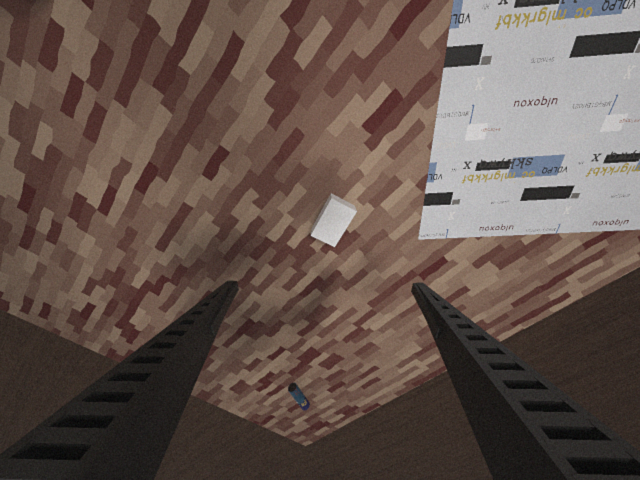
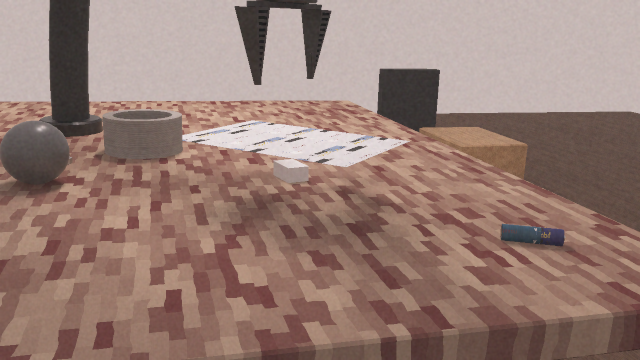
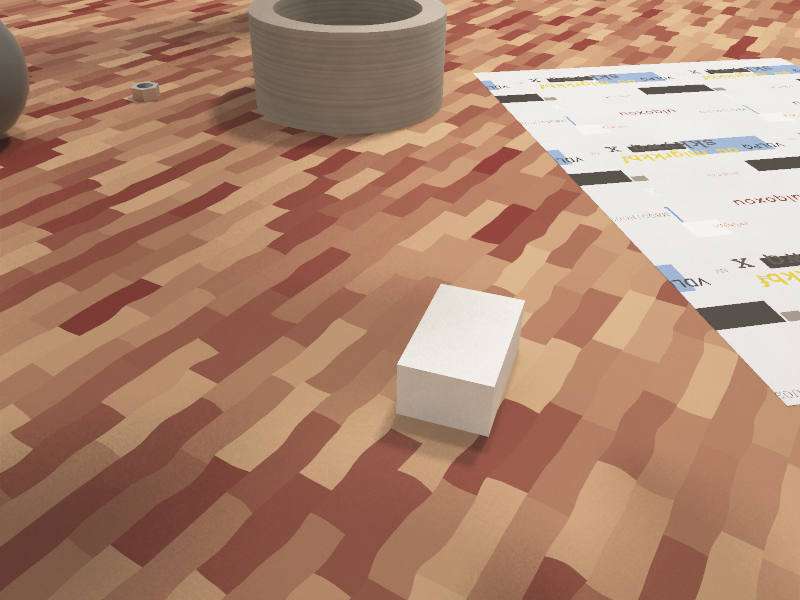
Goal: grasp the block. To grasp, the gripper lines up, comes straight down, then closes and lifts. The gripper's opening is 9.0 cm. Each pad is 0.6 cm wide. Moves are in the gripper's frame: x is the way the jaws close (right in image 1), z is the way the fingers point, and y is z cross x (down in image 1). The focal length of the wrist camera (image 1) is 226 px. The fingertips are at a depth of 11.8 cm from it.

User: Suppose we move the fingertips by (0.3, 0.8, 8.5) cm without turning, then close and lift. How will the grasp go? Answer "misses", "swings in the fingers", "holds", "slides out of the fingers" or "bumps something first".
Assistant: misses

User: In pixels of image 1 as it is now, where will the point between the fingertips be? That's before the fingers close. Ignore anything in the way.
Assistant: (328, 232)

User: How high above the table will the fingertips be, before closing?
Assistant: 2.5 cm
